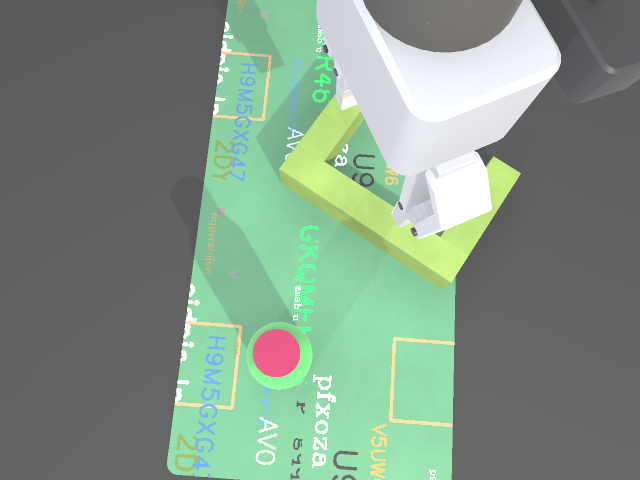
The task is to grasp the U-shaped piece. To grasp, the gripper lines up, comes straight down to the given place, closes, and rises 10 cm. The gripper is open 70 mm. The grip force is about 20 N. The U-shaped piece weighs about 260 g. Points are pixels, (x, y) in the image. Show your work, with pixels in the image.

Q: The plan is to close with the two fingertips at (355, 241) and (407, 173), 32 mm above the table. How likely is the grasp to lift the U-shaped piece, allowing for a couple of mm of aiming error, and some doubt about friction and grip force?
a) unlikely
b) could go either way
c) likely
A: Way in: clear.
The fingers overlap it by 3 mm from their tips.
Width at the pads: 25 mm
Once gripped, the pads press on it head-on.
Weight: about 260 g
Center of mass: (388, 191), 27 mm horizontally from the middle of where it's gripped
The pads can hold that.
Answer: c
